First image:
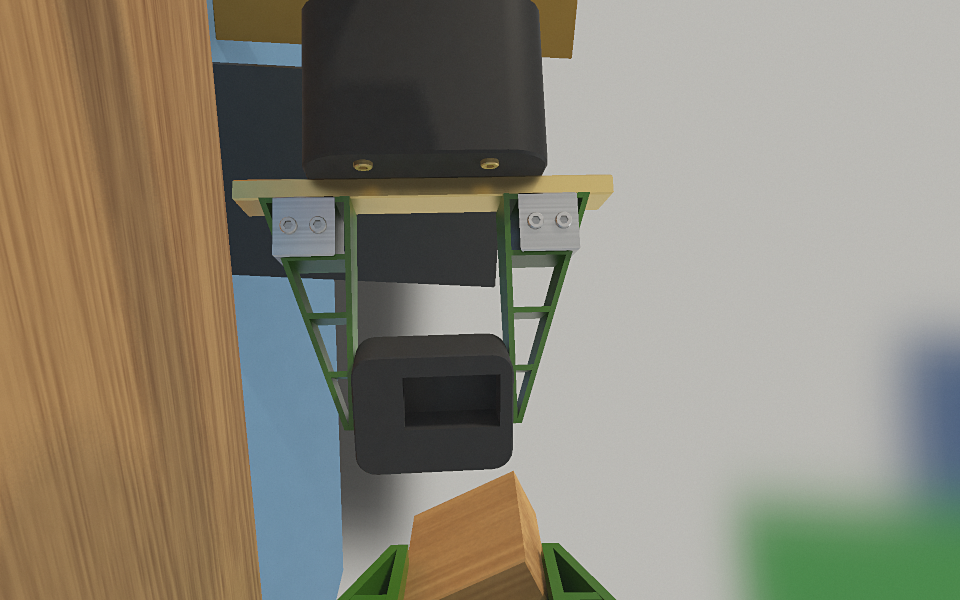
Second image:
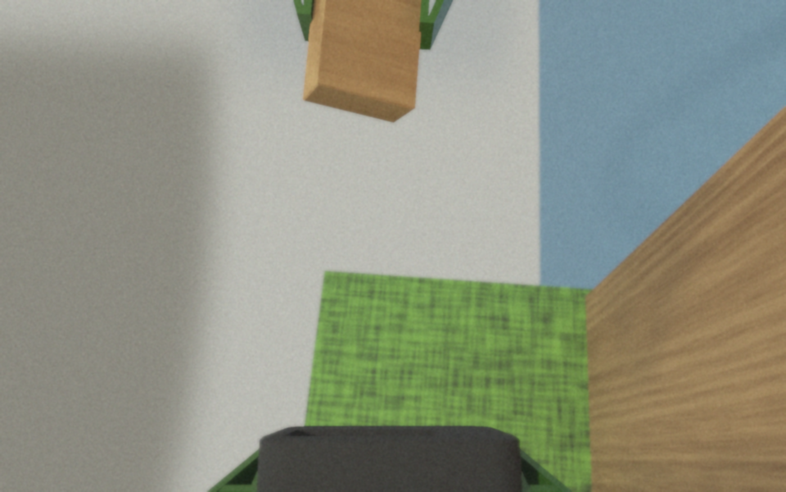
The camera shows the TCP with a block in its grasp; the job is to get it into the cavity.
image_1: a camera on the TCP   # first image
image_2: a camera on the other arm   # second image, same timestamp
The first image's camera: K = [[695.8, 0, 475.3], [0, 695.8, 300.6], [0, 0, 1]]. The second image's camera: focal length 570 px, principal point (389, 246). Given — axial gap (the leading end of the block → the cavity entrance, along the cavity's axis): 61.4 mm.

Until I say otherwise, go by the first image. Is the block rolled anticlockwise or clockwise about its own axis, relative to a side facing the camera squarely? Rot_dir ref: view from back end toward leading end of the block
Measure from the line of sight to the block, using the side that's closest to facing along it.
Anticlockwise
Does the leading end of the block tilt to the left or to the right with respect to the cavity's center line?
Right
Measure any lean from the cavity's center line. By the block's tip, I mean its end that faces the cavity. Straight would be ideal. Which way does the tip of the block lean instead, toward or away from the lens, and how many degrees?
Away from the lens, 6°
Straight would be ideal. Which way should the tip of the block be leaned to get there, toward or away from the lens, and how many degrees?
Toward the lens, 6°
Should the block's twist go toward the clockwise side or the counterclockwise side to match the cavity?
clockwise
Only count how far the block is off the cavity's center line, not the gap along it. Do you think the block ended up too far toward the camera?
Yes
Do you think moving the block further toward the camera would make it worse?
Yes
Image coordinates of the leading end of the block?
(474, 513)
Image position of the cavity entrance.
(452, 402)
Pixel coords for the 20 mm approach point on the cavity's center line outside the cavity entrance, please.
(456, 438)
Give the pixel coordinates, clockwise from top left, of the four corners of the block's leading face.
(414, 515), (513, 469), (535, 512), (437, 556)
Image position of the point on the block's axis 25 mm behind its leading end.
(475, 598)
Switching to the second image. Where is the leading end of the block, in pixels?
(358, 105)
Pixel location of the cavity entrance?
(362, 432)
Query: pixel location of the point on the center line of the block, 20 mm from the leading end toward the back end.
(367, 10)
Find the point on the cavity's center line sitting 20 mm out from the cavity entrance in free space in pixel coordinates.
(363, 321)
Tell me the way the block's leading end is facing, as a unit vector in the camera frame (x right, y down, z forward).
[-0.08, 0.99, -0.14]
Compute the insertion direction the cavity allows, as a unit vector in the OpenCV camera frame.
[0.00, 0.97, -0.24]
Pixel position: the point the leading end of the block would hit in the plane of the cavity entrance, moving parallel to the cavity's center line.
(354, 435)
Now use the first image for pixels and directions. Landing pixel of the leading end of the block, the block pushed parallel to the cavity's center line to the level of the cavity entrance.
(455, 379)
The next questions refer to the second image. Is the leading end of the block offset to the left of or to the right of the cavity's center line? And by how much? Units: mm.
Left, 1.4 mm
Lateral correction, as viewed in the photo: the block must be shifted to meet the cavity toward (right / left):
Right
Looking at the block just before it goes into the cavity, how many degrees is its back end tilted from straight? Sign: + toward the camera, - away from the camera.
+6°
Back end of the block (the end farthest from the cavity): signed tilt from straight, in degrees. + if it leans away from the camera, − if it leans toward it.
-6°
